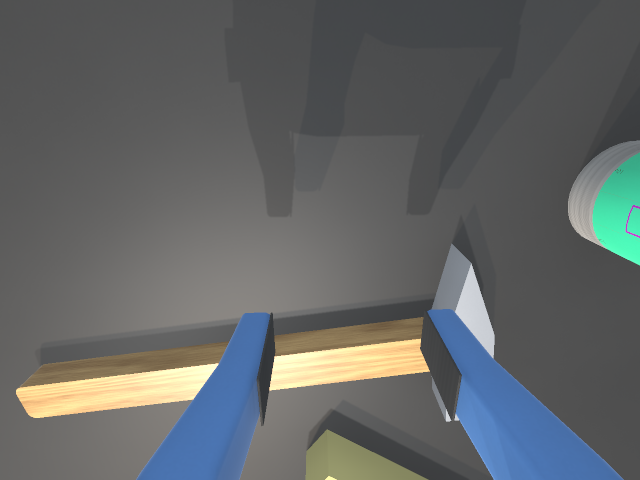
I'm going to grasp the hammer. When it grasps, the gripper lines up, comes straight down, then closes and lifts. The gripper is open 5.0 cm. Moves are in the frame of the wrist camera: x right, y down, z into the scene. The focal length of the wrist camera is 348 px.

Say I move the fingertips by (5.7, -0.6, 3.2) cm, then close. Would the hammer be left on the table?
No.

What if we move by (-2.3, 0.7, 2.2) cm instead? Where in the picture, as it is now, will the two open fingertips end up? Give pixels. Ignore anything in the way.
(223, 335) and (348, 333)

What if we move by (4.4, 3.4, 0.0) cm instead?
(405, 432) and (553, 429)

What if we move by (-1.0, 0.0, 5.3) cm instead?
(268, 303) and (371, 302)
